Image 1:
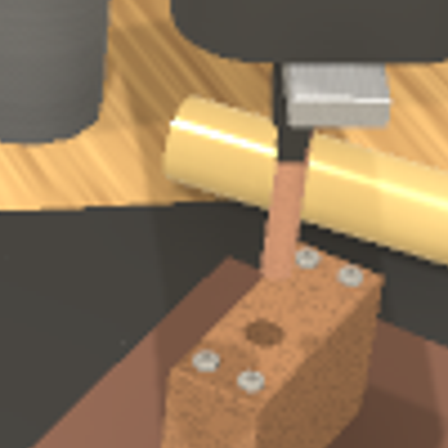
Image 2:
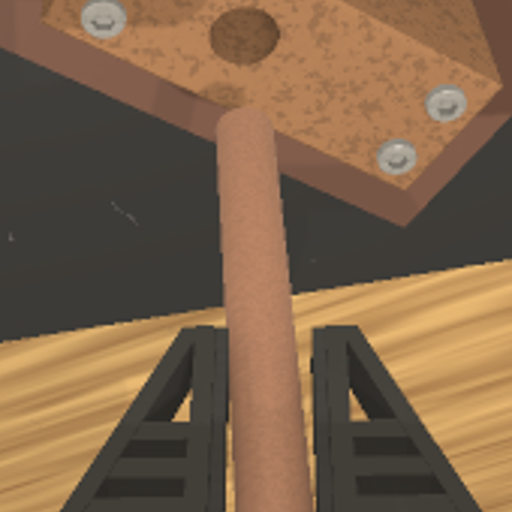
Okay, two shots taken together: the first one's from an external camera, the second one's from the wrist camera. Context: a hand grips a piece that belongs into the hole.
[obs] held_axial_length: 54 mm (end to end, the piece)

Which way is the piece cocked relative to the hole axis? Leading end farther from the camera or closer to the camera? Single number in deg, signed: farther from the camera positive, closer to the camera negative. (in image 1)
0

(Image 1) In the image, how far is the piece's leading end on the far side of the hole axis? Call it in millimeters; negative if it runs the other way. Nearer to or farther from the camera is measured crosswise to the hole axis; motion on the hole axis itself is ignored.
-0.8

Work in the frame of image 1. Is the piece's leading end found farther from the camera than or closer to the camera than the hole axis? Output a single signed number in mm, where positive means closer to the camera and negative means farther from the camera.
0.8
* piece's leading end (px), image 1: [276, 271]
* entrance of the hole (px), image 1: [264, 333]
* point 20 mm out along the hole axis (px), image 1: [275, 253]
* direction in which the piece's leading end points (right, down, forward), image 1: [-0.08, 0.76, 0.64]
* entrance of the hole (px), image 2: [244, 36]
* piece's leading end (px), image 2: [244, 129]
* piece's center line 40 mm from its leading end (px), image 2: [269, 446]
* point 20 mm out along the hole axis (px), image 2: [255, 147]
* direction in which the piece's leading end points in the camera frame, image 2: [-0.09, -0.62, 0.78]
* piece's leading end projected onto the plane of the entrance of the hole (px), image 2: [236, 40]
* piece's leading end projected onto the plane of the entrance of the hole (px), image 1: [267, 336]
